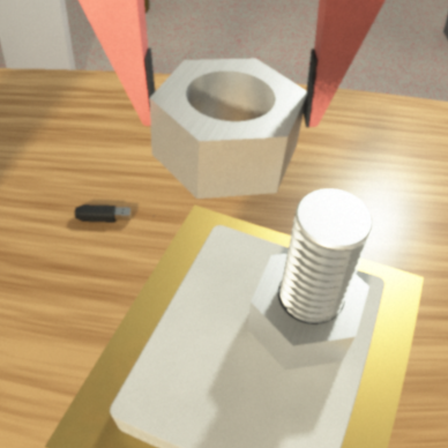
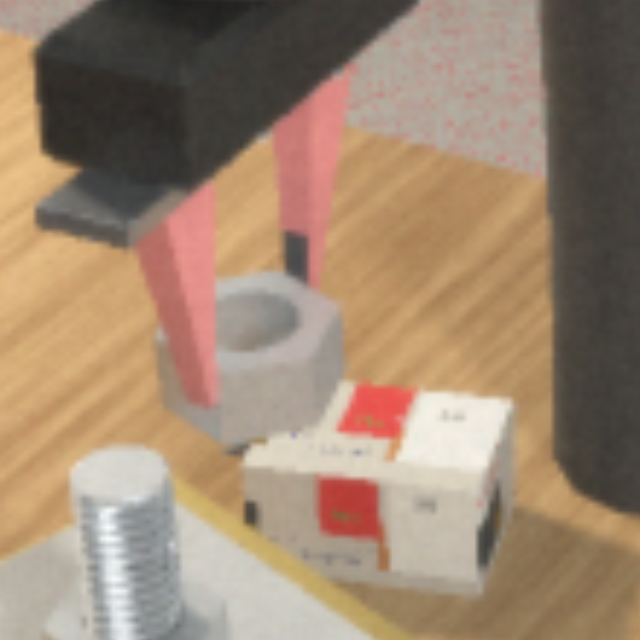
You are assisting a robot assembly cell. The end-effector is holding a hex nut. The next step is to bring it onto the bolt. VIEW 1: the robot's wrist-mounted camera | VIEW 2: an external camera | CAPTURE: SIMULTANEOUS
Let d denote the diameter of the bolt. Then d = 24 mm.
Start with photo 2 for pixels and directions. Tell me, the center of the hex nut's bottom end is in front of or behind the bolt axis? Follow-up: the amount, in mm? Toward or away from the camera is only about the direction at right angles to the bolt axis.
17 mm behind
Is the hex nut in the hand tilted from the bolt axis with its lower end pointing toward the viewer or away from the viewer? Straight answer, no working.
away
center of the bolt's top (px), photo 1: (335, 215)
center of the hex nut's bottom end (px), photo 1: (225, 150)
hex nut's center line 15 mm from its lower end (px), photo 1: (229, 110)
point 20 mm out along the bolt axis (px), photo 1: (349, 165)
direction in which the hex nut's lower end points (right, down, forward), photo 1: [-0.08, 0.71, 0.70]
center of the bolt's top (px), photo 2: (120, 472)
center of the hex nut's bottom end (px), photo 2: (254, 391)
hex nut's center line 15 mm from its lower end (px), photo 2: (249, 339)
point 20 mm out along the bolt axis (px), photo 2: (113, 401)
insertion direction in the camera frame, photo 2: [0.01, 0.85, 0.53]
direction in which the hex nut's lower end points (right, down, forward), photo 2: [0.03, 0.83, 0.56]
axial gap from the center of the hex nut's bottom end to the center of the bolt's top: 8 mm
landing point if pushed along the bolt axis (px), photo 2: (256, 418)
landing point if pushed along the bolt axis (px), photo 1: (225, 170)
